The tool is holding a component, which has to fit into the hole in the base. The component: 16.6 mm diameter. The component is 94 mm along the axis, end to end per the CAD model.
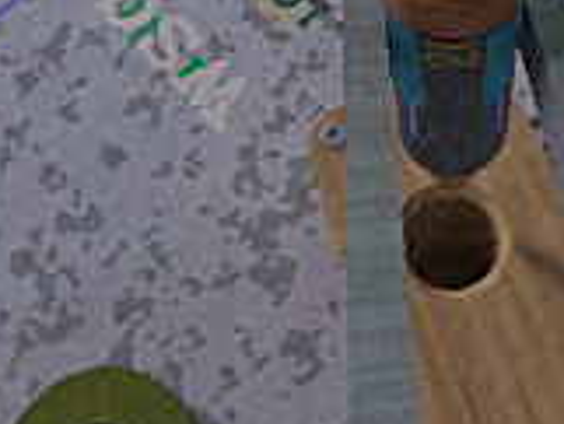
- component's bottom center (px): (452, 196)
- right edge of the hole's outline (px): (499, 242)
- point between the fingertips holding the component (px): (448, 4)
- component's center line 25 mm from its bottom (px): (452, 149)
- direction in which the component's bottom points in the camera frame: [0.04, 0.47, 0.88]
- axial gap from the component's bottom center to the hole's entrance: 8.9 mm
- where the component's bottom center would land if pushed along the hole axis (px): (451, 211)

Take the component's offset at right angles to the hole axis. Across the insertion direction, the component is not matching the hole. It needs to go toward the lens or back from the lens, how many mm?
Toward the lens, 5.1 mm.

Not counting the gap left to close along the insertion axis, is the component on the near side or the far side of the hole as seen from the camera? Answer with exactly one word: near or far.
far

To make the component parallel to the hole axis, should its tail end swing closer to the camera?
no
